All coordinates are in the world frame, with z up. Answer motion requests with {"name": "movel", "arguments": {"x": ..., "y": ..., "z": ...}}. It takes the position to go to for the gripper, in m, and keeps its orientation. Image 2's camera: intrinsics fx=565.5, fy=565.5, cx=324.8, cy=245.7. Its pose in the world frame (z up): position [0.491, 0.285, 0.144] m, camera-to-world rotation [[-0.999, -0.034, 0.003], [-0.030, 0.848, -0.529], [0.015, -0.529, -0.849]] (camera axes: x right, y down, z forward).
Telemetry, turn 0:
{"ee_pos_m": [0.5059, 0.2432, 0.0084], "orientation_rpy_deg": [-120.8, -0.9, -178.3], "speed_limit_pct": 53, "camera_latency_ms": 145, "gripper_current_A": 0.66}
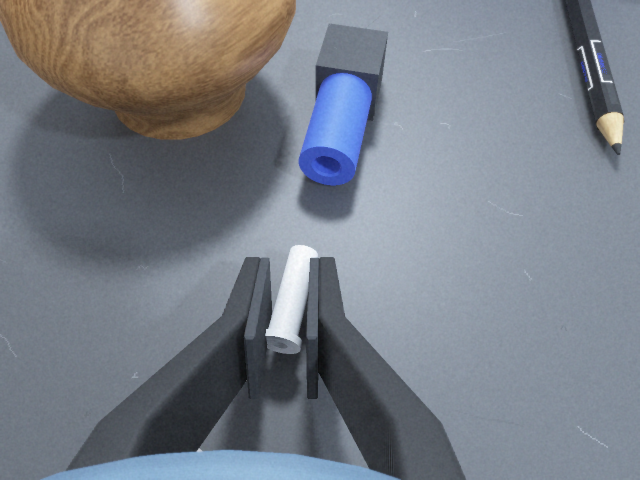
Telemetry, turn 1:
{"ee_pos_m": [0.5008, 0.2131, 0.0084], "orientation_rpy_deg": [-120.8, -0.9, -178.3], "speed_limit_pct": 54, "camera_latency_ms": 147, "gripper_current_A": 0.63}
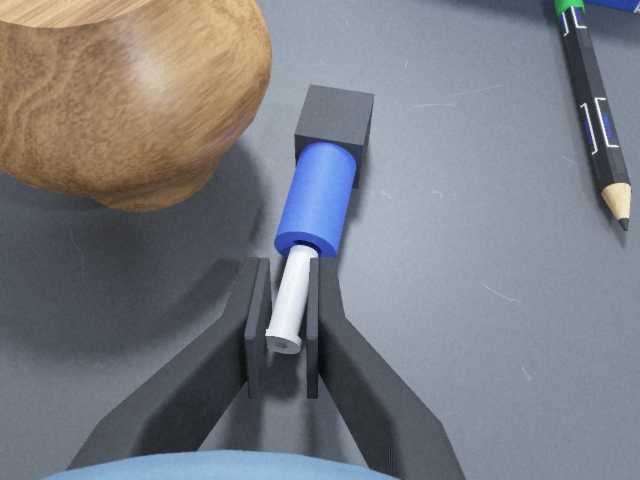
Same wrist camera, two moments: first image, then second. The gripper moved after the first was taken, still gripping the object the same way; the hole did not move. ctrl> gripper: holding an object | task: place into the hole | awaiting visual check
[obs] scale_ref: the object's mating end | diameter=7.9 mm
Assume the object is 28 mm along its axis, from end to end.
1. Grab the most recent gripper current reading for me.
0.63 A
